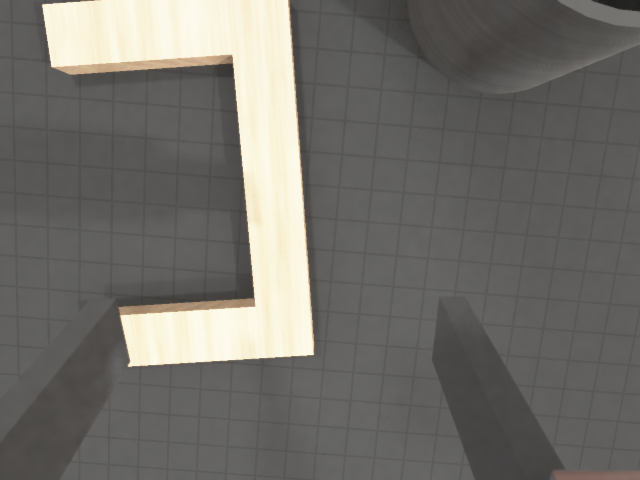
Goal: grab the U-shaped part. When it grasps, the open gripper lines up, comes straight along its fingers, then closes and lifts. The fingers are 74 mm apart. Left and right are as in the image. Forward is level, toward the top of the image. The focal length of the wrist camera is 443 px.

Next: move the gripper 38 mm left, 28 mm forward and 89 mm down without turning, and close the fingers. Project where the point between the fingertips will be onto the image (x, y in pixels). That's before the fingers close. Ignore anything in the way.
(208, 192)

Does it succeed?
No.

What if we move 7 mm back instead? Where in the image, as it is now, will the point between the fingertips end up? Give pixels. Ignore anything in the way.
(280, 355)

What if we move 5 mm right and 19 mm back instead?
(301, 403)

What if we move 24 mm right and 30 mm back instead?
(377, 441)
